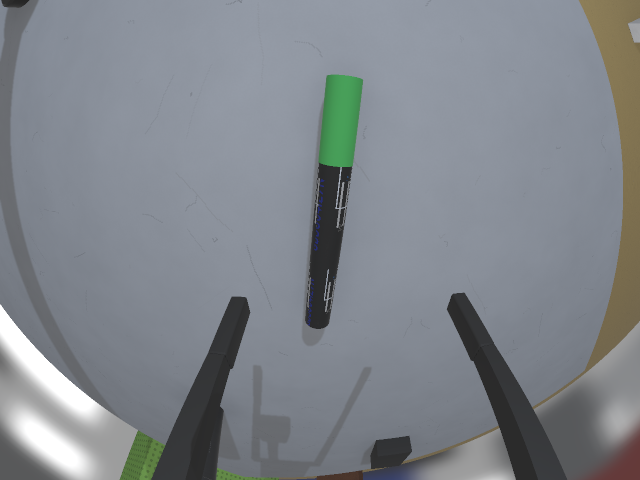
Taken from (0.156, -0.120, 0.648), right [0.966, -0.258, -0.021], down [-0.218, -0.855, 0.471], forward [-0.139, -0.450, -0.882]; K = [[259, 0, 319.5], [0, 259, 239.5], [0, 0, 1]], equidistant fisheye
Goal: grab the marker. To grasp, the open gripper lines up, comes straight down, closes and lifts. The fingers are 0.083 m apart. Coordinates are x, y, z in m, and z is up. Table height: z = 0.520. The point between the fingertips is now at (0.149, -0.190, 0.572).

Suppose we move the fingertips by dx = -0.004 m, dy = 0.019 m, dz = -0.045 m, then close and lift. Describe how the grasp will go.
It's held firmly, and lifts cleanly.

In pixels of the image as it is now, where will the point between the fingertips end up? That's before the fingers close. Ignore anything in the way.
(328, 219)

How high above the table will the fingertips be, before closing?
0.007 m

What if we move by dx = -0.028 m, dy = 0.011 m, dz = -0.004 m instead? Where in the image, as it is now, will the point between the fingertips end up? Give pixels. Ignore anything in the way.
(279, 292)

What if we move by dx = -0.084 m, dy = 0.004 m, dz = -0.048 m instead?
(209, 270)

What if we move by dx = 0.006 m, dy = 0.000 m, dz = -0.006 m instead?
(365, 294)

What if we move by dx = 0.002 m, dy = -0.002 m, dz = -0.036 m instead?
(350, 261)
